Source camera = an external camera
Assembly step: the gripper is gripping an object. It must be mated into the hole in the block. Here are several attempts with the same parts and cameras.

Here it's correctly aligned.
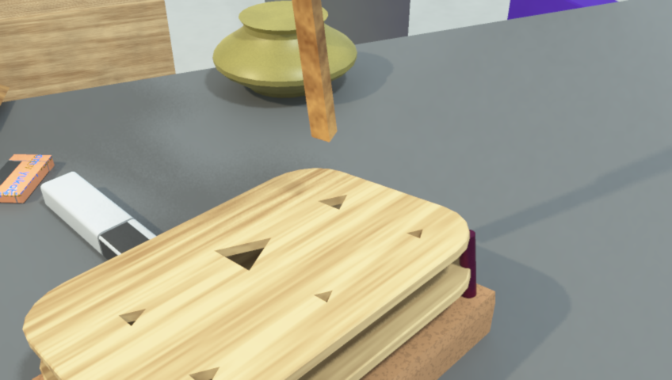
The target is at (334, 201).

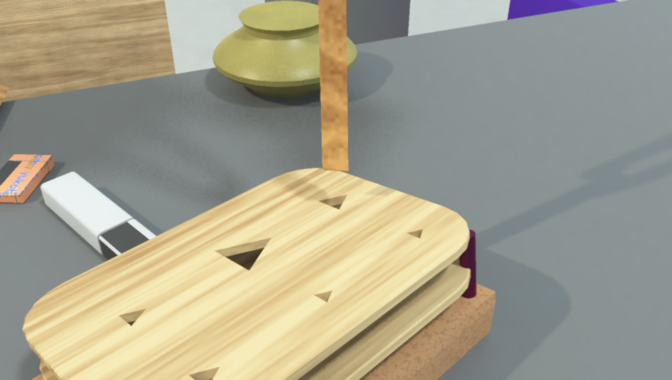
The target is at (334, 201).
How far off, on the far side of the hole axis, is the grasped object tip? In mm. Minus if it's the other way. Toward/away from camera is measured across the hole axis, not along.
-2.4
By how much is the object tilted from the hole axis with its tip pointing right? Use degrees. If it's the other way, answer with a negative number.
-6
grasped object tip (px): (337, 169)
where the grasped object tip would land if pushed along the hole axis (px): (341, 204)
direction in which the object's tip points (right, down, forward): [0.02, 0.94, 0.33]

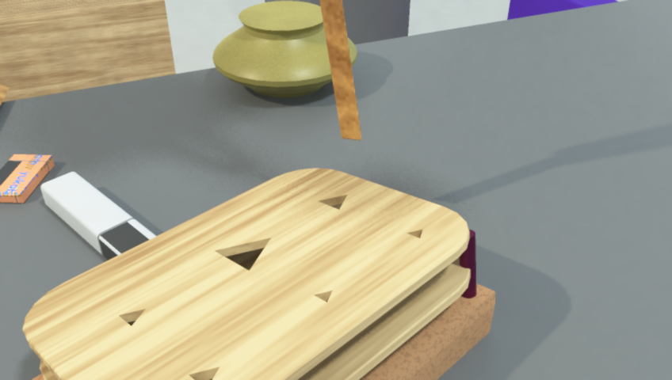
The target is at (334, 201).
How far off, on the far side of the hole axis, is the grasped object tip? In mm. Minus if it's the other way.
+33.2
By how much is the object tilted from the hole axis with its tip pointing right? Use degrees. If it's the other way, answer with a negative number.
+2
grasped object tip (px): (354, 137)
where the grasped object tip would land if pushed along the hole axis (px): (356, 157)
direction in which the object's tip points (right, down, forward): [0.15, 0.86, 0.48]

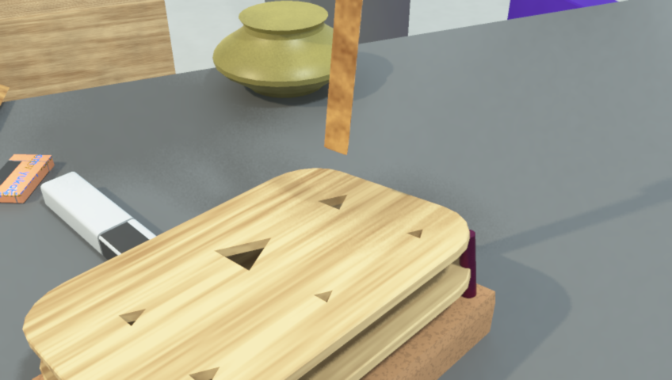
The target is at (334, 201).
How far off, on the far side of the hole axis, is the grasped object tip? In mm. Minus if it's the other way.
-7.0
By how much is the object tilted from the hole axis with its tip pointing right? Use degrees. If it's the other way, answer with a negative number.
-11
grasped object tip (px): (339, 149)
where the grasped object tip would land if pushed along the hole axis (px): (347, 210)
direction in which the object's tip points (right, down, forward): [-0.08, 0.88, 0.46]

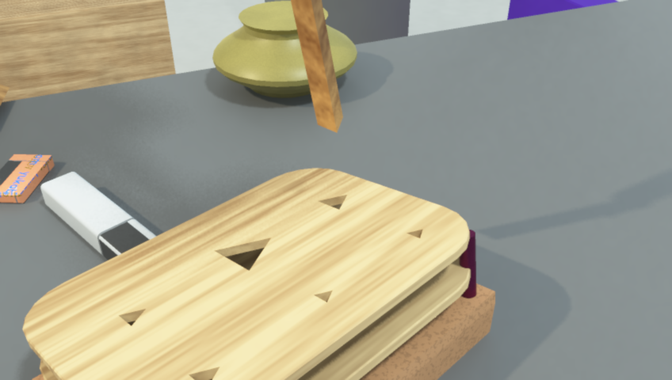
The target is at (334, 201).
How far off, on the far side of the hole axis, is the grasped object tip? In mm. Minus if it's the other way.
+0.4
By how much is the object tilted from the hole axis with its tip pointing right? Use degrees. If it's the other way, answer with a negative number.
+3
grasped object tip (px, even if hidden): (332, 126)
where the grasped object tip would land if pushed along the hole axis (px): (342, 200)
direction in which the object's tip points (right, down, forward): [0.16, 0.75, 0.64]

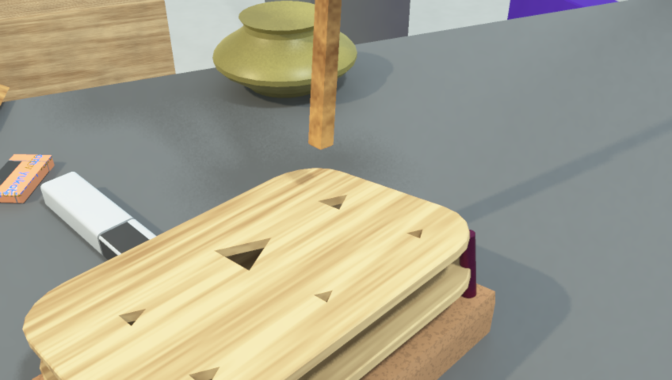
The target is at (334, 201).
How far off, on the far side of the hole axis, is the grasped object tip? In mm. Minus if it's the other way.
+11.1
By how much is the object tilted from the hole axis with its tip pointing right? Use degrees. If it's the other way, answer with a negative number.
-11
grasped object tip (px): (320, 147)
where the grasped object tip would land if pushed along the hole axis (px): (326, 187)
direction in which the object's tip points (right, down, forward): [-0.06, 0.95, 0.30]

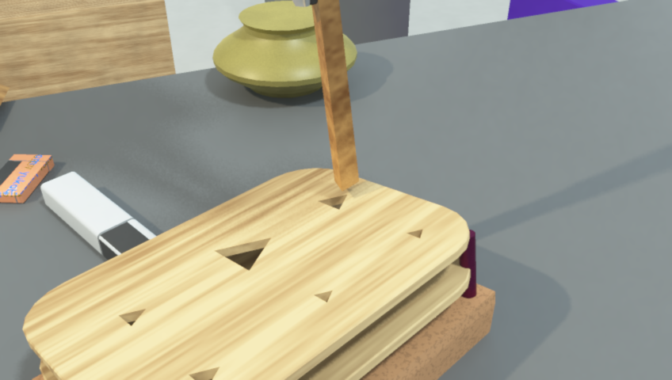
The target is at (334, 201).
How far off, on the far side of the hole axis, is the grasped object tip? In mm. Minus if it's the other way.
+3.4
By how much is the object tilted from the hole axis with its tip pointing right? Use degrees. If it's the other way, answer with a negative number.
0
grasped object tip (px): (345, 185)
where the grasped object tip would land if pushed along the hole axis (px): (346, 195)
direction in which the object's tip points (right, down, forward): [0.12, 0.88, 0.46]

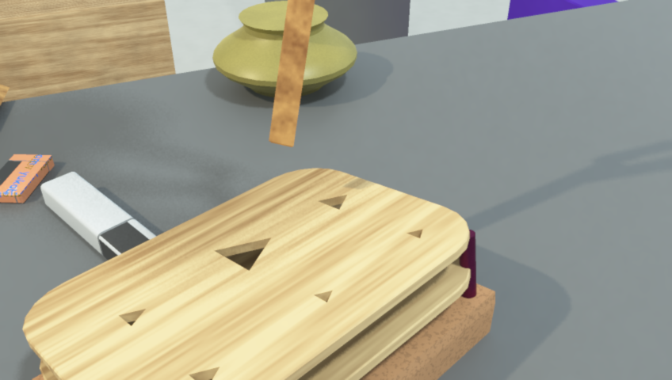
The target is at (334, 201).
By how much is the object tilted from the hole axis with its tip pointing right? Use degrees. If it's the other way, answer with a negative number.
-17
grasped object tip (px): (283, 144)
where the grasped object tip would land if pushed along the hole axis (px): (294, 206)
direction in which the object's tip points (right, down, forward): [-0.16, 0.96, 0.25]
